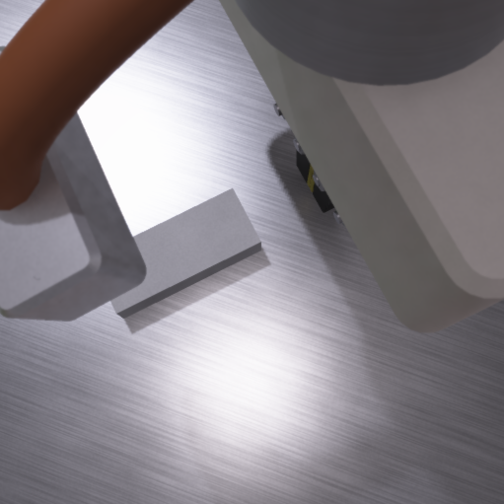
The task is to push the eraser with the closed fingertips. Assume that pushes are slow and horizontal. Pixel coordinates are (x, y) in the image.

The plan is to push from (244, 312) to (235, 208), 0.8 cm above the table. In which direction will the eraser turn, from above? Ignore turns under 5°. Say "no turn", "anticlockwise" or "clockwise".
anticlockwise
